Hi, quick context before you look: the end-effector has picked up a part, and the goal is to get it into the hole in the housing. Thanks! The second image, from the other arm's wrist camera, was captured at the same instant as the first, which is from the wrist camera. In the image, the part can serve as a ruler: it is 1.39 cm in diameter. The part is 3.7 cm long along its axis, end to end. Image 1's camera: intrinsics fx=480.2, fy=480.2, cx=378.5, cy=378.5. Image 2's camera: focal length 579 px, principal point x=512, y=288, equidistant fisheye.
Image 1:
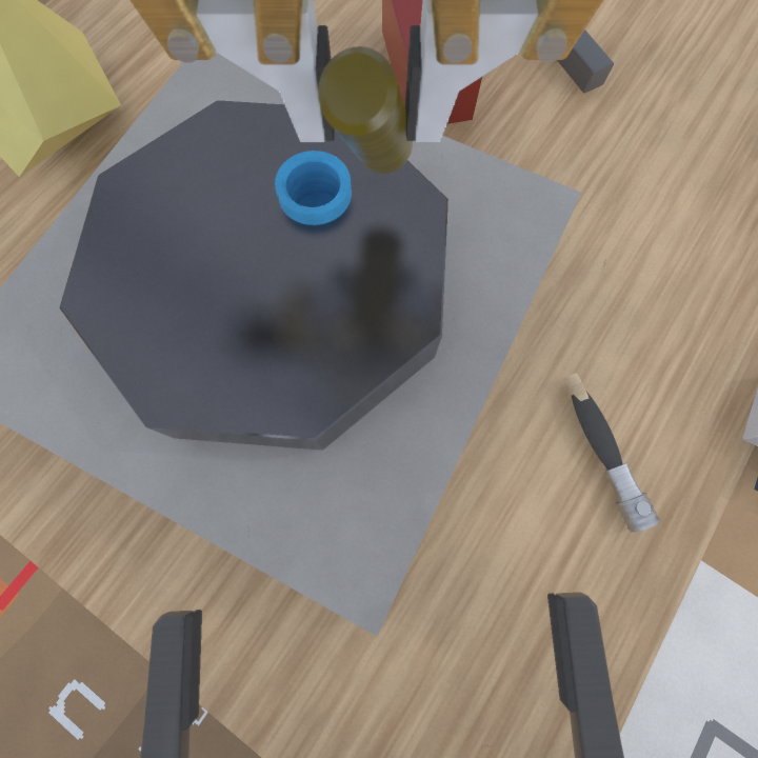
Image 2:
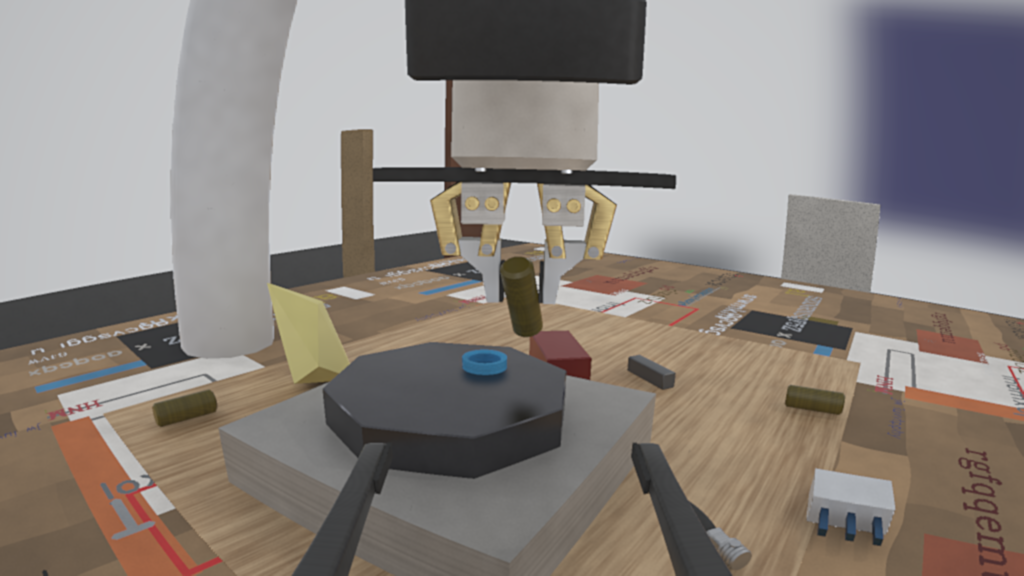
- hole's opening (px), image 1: x=312, y=181
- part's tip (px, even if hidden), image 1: x=384, y=144
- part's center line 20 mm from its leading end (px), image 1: x=371, y=119
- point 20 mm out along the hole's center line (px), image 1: x=301, y=124
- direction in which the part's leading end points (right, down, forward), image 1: [0.14, -0.22, 0.96]
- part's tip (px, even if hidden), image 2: x=528, y=328
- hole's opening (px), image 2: x=484, y=356
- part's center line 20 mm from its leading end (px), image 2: x=522, y=295
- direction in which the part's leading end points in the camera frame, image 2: [0.15, 0.74, 0.66]
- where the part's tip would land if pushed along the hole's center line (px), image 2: x=527, y=359
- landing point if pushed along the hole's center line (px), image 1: x=384, y=184
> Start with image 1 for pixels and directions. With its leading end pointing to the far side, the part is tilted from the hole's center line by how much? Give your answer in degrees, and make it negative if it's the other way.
28
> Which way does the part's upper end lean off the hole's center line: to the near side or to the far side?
near side
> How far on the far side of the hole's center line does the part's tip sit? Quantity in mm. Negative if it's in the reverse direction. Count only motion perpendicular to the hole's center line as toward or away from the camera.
-2.7
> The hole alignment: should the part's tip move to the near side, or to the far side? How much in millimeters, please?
2.7 mm to the far side
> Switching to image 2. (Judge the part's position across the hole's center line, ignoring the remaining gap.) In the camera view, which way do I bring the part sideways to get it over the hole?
To the left
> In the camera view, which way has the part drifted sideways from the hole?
To the right
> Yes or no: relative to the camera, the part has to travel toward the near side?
No
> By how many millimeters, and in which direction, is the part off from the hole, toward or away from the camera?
1.9 mm toward the camera
